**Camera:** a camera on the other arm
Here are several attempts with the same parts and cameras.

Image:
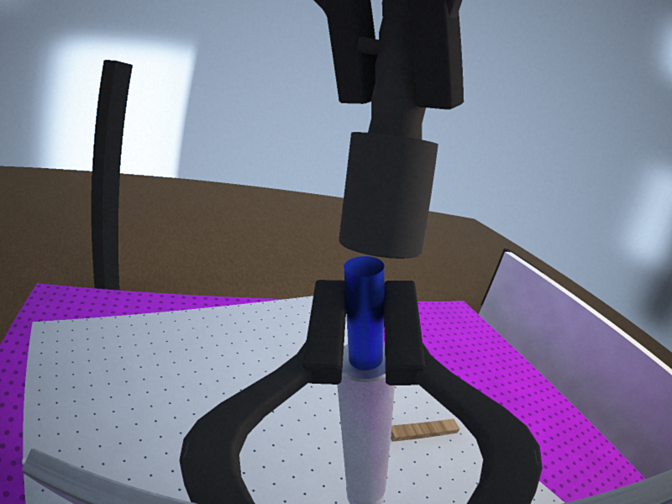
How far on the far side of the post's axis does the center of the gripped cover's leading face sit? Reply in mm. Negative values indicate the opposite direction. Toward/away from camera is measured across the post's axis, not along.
-0.2

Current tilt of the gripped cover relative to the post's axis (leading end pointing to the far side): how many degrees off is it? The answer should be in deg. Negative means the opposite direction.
-13

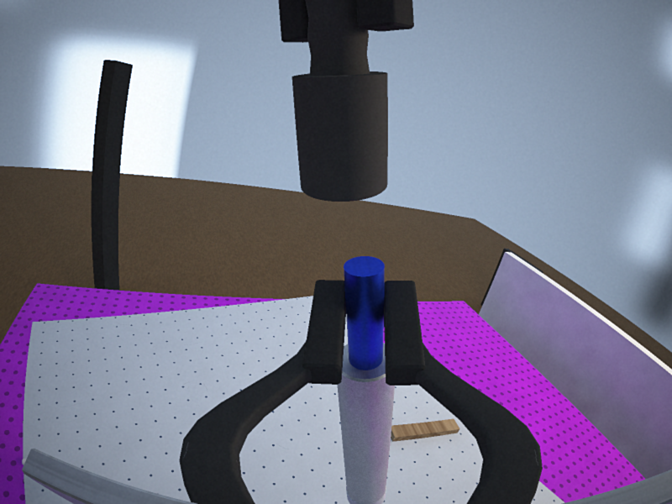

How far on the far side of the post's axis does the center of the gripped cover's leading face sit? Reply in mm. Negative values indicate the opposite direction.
3.1

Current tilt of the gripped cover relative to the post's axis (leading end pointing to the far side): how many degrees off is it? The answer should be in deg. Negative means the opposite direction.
3

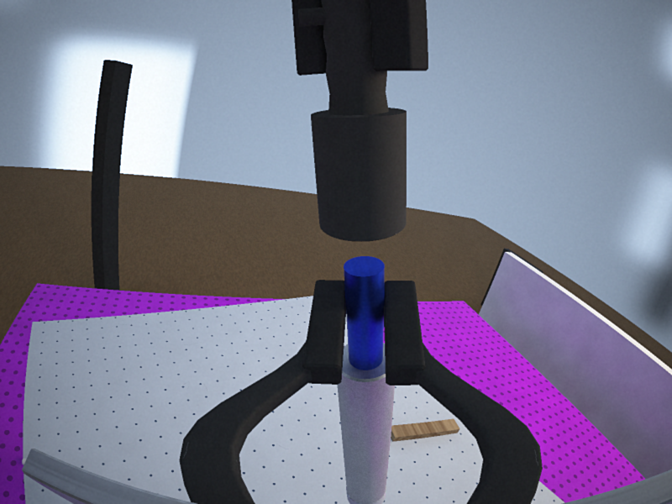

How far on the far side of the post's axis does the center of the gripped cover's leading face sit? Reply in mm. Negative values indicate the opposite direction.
0.0

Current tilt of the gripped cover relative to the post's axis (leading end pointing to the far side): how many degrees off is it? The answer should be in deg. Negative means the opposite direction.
0

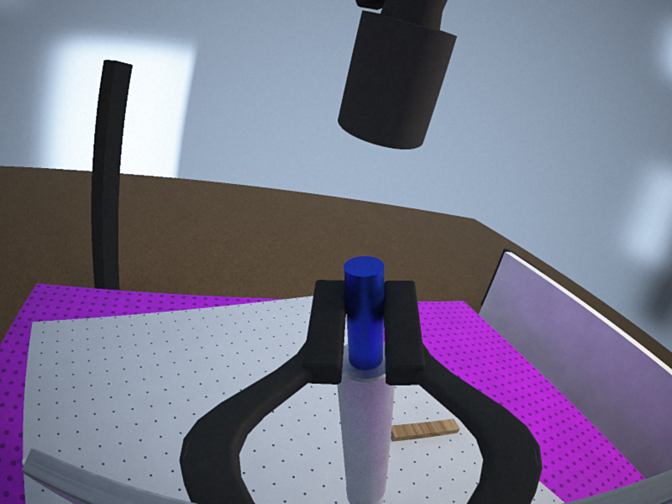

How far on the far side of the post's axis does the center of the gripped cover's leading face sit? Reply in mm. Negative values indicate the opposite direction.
5.4

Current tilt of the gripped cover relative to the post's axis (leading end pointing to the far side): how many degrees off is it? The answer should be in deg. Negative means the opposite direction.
11

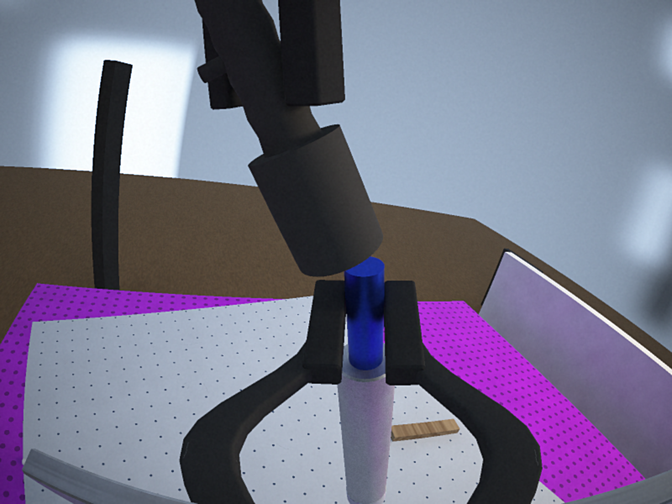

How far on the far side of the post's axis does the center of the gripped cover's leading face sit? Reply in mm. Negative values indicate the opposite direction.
-5.8

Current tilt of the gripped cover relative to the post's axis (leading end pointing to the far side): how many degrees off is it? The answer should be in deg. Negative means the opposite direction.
-1

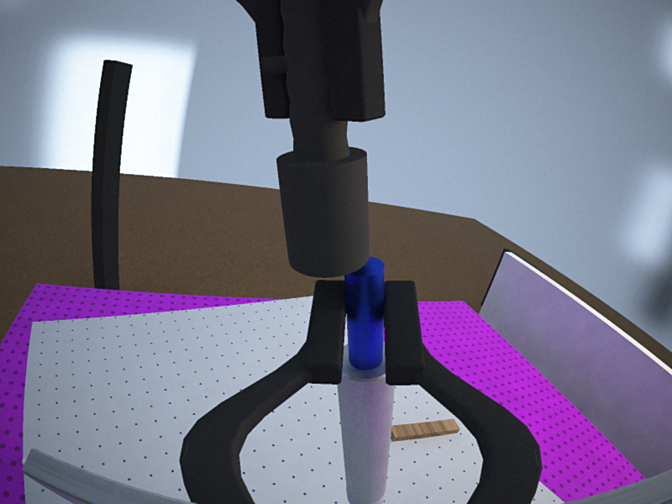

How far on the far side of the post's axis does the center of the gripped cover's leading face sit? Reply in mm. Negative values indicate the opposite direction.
1.6

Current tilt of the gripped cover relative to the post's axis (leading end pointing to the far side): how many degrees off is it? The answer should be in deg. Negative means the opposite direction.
0

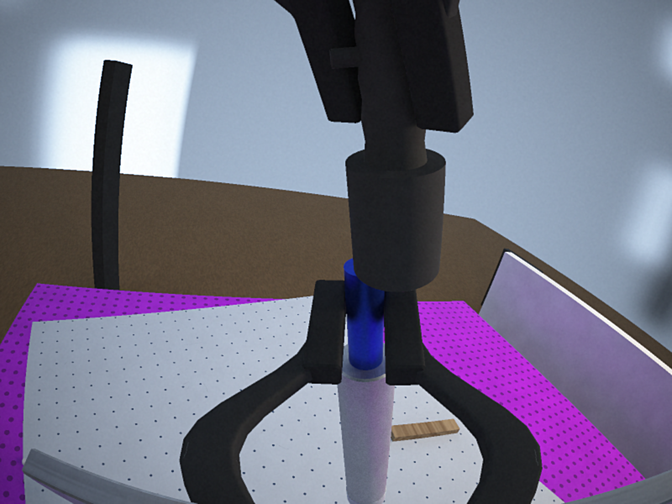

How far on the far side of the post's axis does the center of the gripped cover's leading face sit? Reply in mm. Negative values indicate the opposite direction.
-4.0

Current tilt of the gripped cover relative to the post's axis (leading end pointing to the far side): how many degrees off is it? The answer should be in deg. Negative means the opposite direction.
5

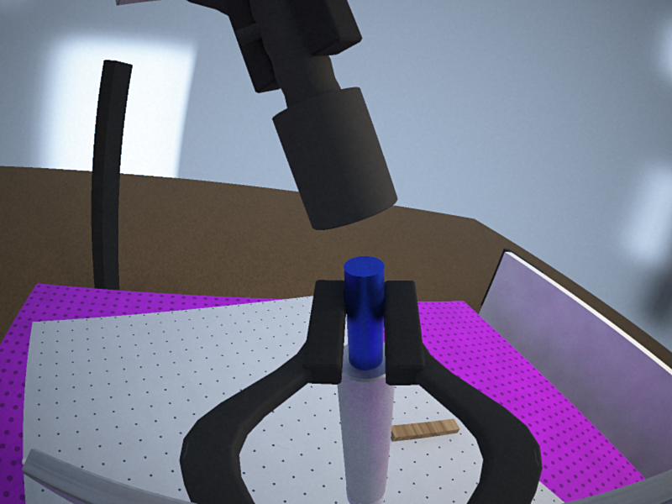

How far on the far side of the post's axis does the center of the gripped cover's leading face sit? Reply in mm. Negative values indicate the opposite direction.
-2.4

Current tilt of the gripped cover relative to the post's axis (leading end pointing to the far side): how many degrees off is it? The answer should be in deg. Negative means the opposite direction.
-11
